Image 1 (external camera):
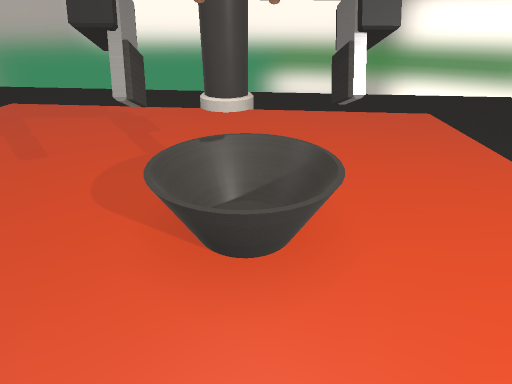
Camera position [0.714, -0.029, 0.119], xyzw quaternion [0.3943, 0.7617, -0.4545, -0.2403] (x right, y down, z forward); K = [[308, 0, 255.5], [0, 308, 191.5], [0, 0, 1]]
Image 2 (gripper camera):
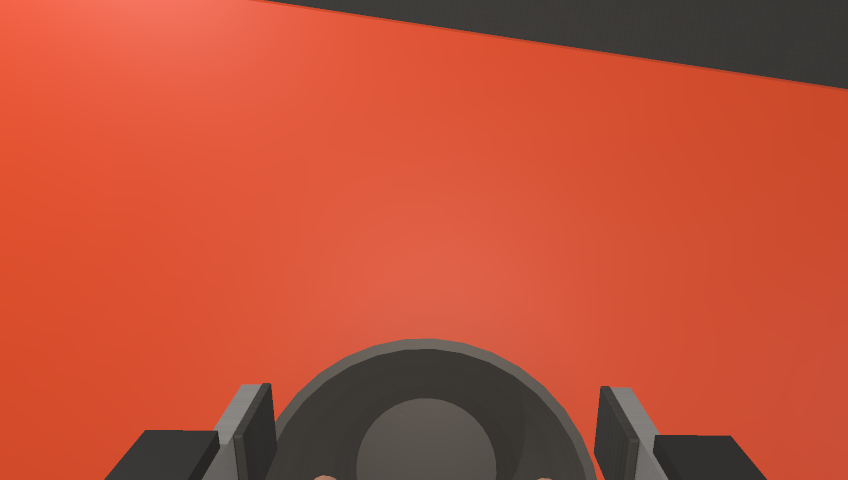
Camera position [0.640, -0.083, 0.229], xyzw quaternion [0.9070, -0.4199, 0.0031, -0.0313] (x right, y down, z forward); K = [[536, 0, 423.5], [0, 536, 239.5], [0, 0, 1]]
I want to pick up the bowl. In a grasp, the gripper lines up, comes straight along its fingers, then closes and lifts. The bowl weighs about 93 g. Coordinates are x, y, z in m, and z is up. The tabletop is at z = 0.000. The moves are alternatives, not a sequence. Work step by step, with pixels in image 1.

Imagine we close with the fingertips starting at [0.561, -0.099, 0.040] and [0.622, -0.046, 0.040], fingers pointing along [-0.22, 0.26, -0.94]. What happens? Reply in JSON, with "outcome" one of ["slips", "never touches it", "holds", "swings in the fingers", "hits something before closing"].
Open fingertips: [306, 178] and [361, 273]
Their height above the table: 0.040 m
Way in: clear.
The fingers overlap it by 0.011 m from their tips.
Width at the pads: 0.013 m
Once gripped, the pads press on it about 20° from head-on.
Weight: about 93 g
Center of mass: [245, 199]
That's more twist than the pads can resist.
Answer: {"outcome": "swings in the fingers"}

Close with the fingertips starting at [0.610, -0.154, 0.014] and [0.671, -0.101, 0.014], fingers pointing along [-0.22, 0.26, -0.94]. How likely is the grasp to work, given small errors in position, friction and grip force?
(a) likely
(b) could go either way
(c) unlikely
Open fingertips: [184, 222] and [163, 340]
Their height above the table: 0.014 m
Way in: a finger hits the bowl at [144, 170].
Answer: c
